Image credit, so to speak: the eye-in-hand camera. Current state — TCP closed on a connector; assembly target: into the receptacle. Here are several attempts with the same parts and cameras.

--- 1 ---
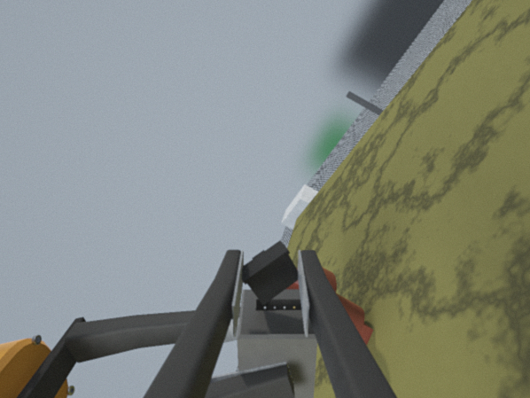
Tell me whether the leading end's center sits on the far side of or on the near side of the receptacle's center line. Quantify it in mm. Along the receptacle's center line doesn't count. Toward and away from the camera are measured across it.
Far side, 2 mm

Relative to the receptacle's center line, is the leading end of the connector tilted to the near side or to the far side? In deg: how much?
Far side, 19°

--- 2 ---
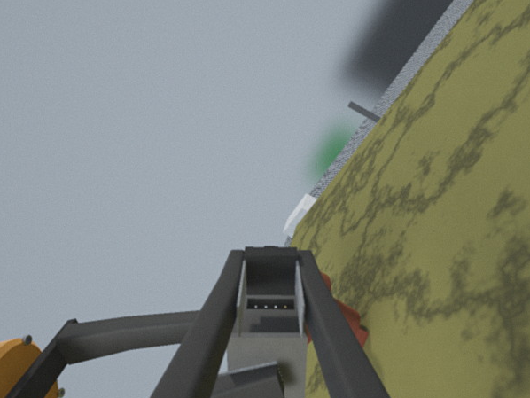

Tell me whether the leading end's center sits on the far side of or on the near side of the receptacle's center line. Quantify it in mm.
0 mm

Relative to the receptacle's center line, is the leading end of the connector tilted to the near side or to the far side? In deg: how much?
0°
